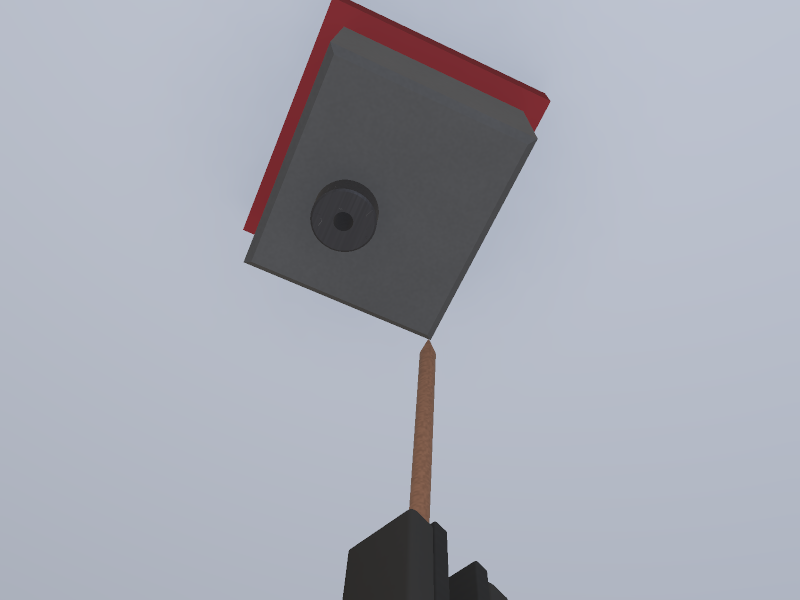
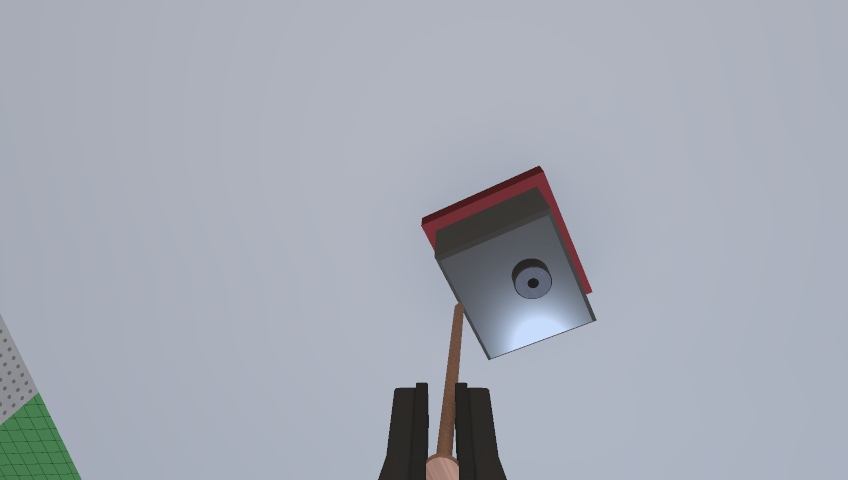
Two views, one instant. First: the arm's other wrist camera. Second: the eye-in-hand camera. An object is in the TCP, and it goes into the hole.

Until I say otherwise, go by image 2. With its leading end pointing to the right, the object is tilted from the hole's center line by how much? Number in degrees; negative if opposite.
3

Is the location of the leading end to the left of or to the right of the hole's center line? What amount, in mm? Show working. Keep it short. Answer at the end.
Leading end at (459, 302), hole at (533, 283)
Gap along the axis ≈ 11.9 mm
Pushed straight in, it lands at (458, 283)
Its miss has a component of 72.9 px to the left
Scale that way ≈ 3.13 px/mm
Offset = 72.9 / 3.13 = 23.3 mm
Answer: left, 23.3 mm

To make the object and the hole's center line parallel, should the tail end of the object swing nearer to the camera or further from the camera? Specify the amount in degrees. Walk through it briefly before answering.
Leading end at (459, 302)
50 mm back along its center line: (449, 405)
If it were straight, that would be at (466, 425)
The difference has a component of 21.4 px nearer to the camera
At about 3.94 px/mm, that's 21.4 / 3.94 = 5.4 mm
Its tail end leans asin(5.4 / 50) = 6° that way, so its leading end points further from the camera
Answer: further, 6 degrees
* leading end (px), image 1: (428, 340)
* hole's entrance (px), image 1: (343, 221)
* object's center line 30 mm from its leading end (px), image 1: (422, 459)
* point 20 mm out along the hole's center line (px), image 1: (330, 263)
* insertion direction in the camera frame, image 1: [0.03, -0.42, 0.90]
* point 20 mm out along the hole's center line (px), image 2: (545, 316)
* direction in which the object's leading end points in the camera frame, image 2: [0.11, -0.29, 0.95]
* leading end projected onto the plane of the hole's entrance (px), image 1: (428, 311)

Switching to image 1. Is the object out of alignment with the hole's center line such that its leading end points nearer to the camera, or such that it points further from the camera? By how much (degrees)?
nearer, 7 degrees

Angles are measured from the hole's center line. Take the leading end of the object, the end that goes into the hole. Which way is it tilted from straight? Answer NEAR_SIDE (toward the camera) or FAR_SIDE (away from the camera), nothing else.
NEAR_SIDE

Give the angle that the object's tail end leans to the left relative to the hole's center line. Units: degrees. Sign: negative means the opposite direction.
1
